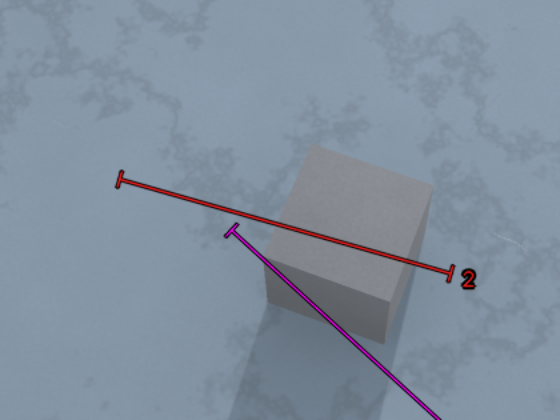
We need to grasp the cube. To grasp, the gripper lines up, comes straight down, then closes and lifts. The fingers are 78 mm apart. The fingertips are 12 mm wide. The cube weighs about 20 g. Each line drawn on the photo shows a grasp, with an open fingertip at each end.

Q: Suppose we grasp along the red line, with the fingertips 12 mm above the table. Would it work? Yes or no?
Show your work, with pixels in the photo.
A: Open fingertips: [119, 179] and [450, 273]
Way in: clear.
The fingers overlap it by 17 mm from their tips.
Width at the pads: 27 mm
Once gripped, the pads press on it head-on.
Weight: about 20 g
Center of mass: [348, 245], 1 mm horizontally from the middle of where it's gripped
The pads can hold that.
Answer: Yes
